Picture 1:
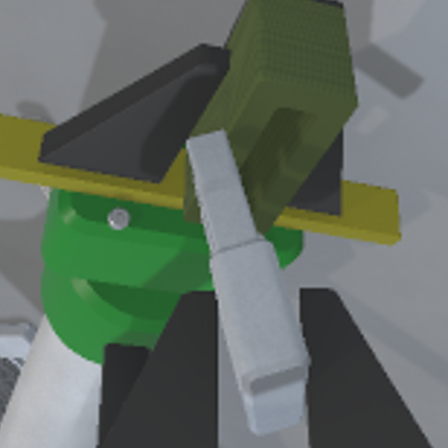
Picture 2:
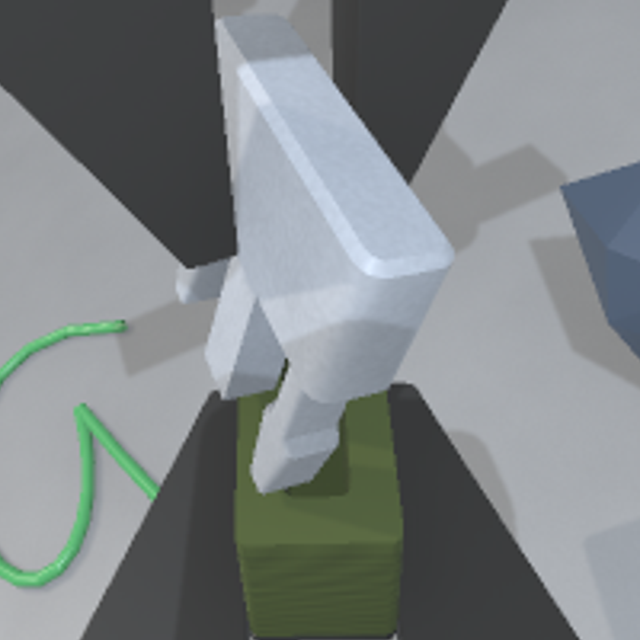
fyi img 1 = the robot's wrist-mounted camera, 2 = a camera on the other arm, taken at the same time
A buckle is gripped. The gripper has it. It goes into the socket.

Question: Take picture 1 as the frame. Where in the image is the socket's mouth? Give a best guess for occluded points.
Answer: (263, 167)
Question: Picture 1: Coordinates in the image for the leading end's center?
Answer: (212, 178)
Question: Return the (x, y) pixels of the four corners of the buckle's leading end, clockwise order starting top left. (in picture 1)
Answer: (185, 139), (224, 129), (234, 209), (201, 219)
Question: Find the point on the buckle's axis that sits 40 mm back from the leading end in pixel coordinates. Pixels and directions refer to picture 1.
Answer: (278, 402)
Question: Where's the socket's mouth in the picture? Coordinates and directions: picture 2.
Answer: (311, 366)
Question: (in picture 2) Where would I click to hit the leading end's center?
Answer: (238, 373)
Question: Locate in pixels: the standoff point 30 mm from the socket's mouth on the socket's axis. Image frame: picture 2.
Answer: (302, 188)
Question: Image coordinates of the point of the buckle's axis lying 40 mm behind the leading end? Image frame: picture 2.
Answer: (319, 119)
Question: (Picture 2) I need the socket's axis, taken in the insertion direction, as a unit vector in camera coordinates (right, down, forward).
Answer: [0.07, 0.79, 0.61]
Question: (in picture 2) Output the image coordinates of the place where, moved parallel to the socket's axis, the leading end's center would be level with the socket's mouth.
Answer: (240, 386)
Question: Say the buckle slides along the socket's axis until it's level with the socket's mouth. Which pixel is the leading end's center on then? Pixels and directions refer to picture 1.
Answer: (212, 166)
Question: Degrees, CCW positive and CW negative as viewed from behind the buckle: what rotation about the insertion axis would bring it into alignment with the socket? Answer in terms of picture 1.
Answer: -23°
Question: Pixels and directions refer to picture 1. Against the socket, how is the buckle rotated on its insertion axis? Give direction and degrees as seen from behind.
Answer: Anticlockwise 23°
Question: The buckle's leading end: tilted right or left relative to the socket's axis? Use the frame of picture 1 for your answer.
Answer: left
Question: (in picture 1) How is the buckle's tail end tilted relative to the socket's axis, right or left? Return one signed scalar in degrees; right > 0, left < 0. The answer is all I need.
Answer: 15
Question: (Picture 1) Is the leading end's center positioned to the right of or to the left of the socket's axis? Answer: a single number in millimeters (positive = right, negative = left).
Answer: -9.3
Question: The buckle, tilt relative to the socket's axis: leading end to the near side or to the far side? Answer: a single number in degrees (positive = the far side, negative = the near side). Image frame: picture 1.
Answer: -6
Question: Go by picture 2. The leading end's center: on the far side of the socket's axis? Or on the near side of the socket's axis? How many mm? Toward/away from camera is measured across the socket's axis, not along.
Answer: near side, 2.0 mm
